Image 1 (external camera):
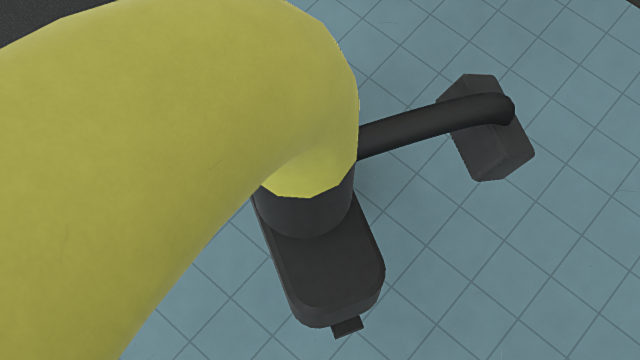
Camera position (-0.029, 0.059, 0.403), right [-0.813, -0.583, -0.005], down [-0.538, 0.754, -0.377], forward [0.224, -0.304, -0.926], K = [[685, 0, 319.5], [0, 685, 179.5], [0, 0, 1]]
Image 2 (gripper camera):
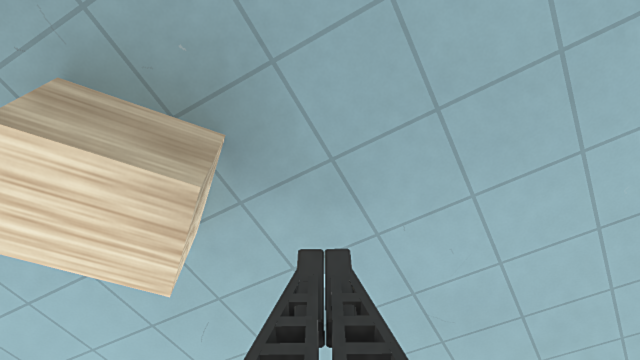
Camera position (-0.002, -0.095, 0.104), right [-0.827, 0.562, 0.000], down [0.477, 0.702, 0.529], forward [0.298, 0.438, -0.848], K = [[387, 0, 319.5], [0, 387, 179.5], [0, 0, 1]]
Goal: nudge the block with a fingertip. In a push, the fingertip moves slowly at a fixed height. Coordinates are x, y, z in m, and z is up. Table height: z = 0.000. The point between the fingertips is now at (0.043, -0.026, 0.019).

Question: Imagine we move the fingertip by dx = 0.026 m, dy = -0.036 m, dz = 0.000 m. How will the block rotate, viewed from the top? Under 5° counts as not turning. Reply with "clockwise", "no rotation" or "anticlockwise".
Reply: no rotation
